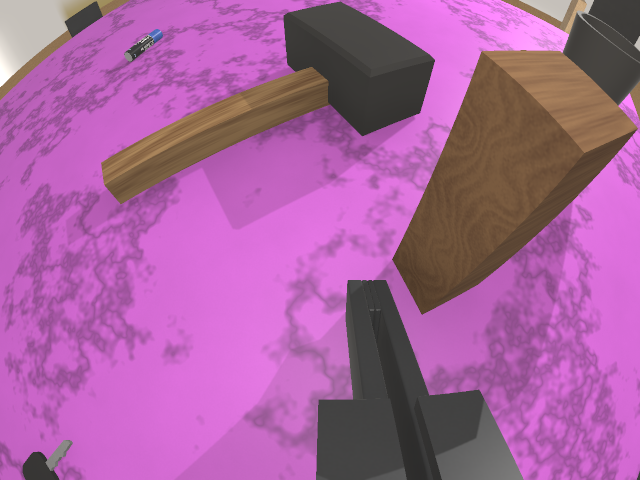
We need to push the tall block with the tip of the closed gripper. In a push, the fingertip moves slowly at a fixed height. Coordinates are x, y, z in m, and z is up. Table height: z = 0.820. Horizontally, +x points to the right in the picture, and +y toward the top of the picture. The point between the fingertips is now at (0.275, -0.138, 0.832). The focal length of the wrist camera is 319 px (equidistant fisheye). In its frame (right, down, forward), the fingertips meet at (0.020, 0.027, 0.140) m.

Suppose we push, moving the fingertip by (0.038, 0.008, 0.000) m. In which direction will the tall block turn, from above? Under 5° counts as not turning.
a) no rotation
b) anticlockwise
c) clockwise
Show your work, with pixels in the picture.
The push goes from (365, 300) to (441, 281).
In the picture, it goes mostly right.
The center of mass is at (485, 213). Projected to the push's height, it's at (444, 263).
The push's line passes below the center of mass.
Pushing right, below the center of mass, turns it counterclockwise.
Answer: b
